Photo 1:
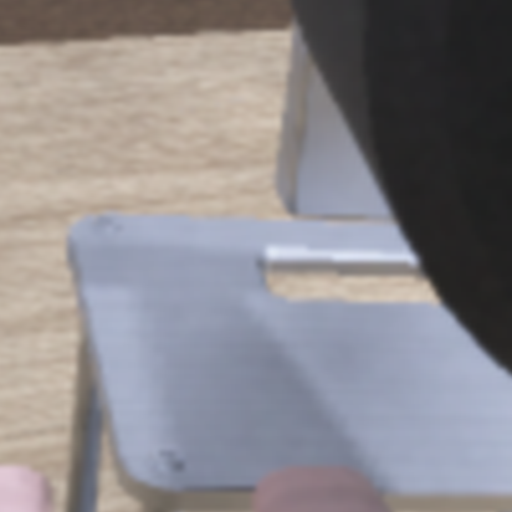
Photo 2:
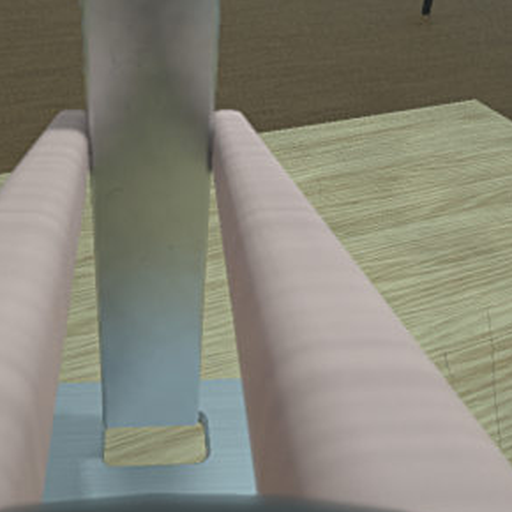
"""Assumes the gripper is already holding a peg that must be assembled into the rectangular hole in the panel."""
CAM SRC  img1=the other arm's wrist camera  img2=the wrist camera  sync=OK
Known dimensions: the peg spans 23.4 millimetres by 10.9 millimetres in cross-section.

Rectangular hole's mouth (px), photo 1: (358, 275)
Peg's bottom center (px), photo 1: (360, 207)
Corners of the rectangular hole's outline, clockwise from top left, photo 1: (258, 250), (436, 257), (459, 300), (275, 295)
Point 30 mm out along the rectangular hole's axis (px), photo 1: (389, 74)
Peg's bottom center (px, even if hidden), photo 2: (150, 410)
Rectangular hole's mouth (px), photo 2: (155, 436)
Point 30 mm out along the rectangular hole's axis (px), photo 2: (155, 355)
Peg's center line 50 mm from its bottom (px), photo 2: (150, 255)
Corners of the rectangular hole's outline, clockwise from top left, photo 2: (106, 415), (203, 412), (207, 460), (102, 463)
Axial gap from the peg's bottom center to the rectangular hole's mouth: 10.5 mm
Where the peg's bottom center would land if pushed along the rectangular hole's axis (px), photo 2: (150, 437)
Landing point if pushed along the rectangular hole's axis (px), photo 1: (350, 275)

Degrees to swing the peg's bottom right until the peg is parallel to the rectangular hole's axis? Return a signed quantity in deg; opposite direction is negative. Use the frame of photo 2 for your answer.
0

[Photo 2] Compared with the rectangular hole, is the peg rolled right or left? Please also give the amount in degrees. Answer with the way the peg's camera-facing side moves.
0 degrees

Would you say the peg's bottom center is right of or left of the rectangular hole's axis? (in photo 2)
Left
